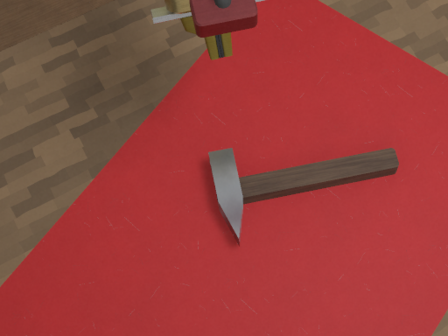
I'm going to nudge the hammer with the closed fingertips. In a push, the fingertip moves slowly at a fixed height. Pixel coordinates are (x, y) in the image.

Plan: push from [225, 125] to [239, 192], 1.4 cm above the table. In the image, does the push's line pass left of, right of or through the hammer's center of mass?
Through it

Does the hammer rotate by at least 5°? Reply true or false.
false
